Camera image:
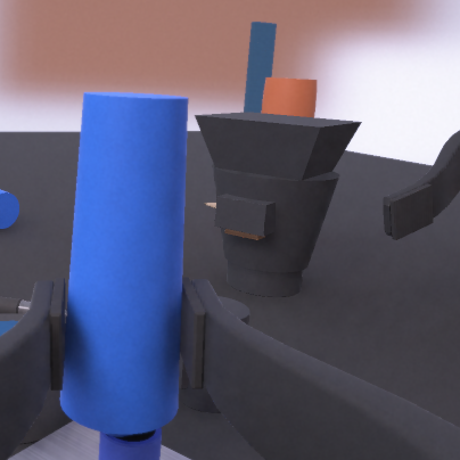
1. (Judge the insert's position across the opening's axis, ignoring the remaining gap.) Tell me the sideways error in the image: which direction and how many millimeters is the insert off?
Left, 3.2 mm
